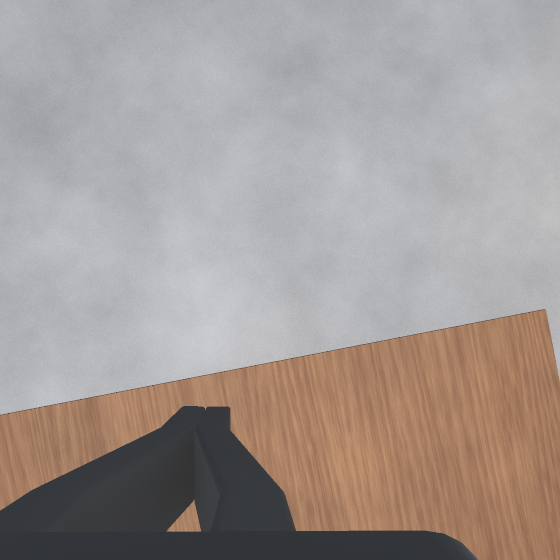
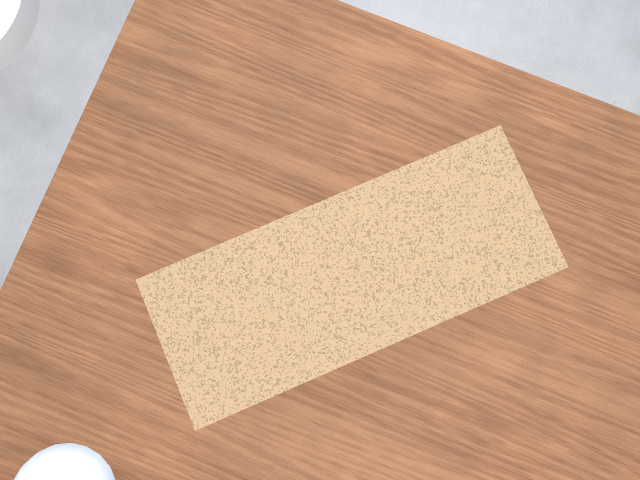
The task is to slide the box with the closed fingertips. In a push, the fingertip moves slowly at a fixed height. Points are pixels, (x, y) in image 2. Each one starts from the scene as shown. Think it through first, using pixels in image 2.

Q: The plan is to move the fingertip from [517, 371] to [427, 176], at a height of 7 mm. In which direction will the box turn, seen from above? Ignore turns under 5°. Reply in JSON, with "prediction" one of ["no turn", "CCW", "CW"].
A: Center of mass: [347, 279]
Looking along the push, its line passes 59 mm right of the center of mass.
Pushing on the right turns it counterclockwise.
Answer: {"prediction": "CCW"}

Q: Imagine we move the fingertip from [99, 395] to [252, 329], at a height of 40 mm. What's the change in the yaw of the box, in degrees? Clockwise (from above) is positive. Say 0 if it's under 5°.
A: Center of mass: [347, 279]
Looking along the push, its line passes 4 mm right of the center of mass.
That leaves almost no lever to turn it.
Answer: 0

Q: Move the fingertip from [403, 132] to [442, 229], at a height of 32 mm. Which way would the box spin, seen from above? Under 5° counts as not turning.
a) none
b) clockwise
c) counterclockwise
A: Center of mass: [347, 279]
Looking along the push, its line passes 49 mm left of the center of mass.
Pushing on the left turns it clockwise.
Answer: b

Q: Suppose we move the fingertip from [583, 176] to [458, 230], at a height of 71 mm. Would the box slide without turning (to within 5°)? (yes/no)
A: Center of mass: [347, 279]
Looking along the push, its line passes 1 mm left of the center of mass.
That leaves almost no lever to turn it.
Answer: yes
